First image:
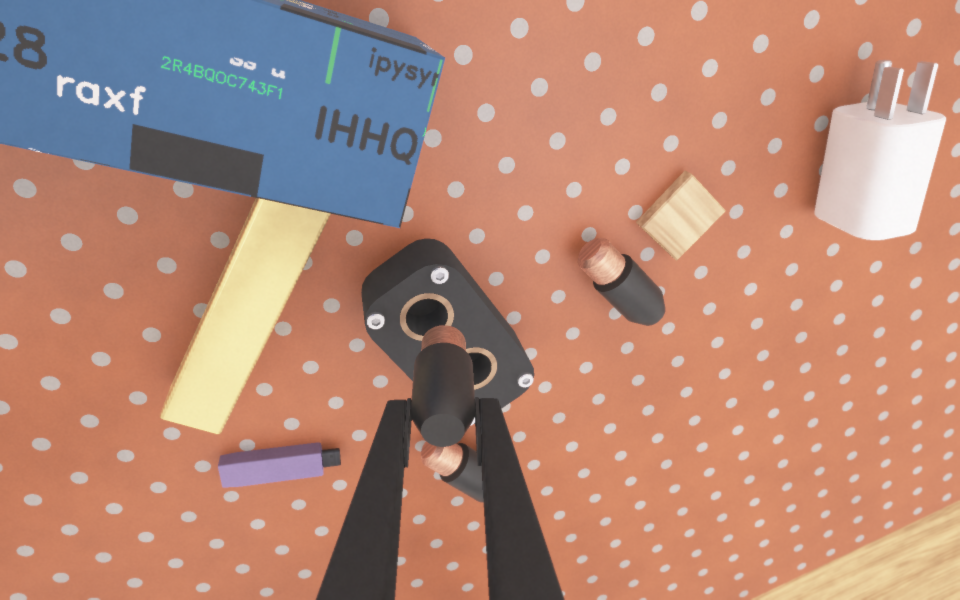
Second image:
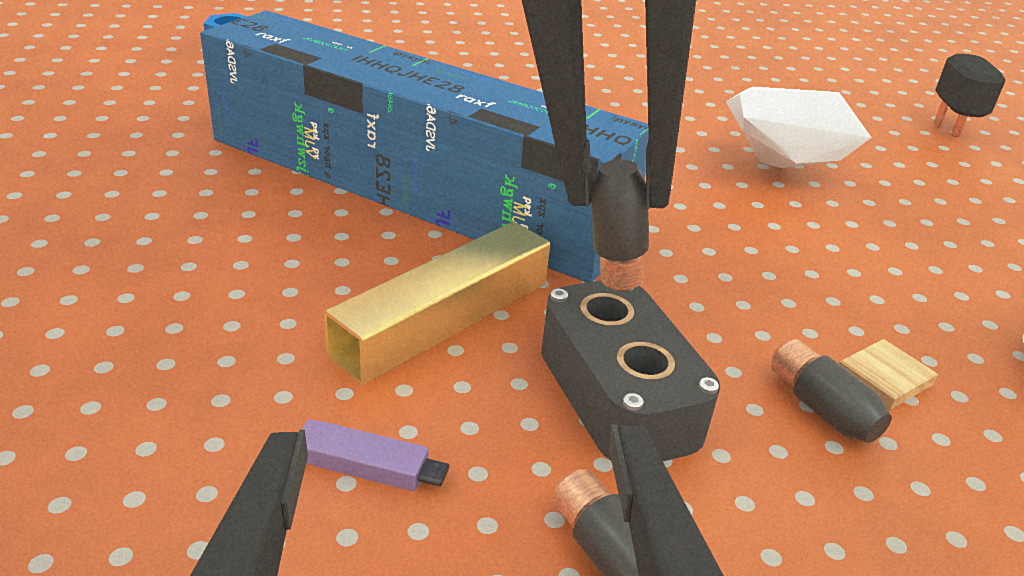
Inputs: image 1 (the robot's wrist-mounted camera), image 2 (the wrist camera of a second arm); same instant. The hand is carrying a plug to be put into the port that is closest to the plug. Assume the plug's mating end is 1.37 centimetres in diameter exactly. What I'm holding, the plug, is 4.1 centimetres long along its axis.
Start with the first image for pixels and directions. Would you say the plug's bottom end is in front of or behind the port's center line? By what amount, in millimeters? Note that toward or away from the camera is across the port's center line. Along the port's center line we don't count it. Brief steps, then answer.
The first image: leading end at (443, 340), port at (427, 317)
The second image: leading end at (622, 282), port at (607, 308)
Let g be the gap along the axis, d the offset away from the first image's camera, and s the offset to the right in the first image
s ≈ 3.0 mm
In the first image it looks 8.3 mm out along the axis: 0.51 g + 0.86 d - 0.01 s = 8.3
In the second image it looks 9.1 mm out along the axis: 0.81 g - 0.57 d + 0.11 s = 9.1
Solving: g = 12.4 mm, d = 2.3 mm
=> 2.3 mm behind
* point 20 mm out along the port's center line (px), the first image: (436, 349)
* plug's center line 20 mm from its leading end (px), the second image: (620, 229)
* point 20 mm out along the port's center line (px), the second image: (616, 258)
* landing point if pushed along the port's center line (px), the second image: (616, 313)
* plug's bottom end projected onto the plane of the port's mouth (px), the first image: (437, 320)
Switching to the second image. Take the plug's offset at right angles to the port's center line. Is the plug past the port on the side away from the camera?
No
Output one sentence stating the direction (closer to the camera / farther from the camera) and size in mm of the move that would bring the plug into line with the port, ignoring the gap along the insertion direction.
Move it 1.7 mm farther from the camera.
